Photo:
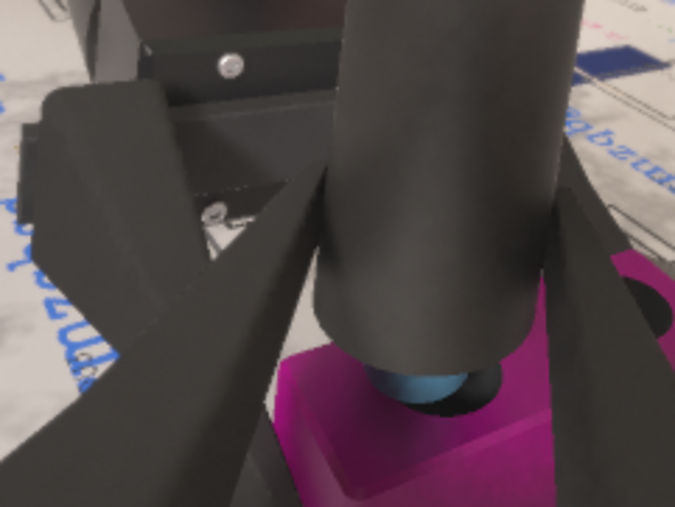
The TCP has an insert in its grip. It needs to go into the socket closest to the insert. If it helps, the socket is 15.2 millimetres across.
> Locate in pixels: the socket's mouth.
(442, 370)
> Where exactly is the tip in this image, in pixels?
(416, 364)
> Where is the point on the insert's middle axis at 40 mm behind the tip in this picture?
(458, 59)
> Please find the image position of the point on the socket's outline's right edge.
(503, 376)
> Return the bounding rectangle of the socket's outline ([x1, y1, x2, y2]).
[381, 329, 502, 416]
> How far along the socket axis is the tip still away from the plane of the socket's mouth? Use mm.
0.7 mm
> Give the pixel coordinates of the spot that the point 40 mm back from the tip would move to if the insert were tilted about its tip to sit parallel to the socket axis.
(457, 59)
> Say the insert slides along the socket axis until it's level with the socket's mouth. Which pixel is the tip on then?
(415, 369)
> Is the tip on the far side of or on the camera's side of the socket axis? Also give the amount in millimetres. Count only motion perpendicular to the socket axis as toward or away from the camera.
camera's side, 0.4 mm
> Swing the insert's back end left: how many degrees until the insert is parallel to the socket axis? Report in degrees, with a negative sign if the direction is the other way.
0
